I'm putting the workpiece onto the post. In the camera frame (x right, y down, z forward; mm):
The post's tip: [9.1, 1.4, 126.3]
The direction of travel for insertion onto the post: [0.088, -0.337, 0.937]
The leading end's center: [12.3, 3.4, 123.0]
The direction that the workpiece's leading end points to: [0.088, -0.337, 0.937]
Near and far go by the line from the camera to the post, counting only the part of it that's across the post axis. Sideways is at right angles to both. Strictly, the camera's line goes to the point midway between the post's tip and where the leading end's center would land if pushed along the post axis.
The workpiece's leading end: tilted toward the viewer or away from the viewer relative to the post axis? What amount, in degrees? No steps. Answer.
0 deg

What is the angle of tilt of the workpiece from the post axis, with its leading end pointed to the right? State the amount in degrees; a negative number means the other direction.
0

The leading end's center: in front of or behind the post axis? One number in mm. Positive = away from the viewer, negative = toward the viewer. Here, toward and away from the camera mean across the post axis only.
0.8
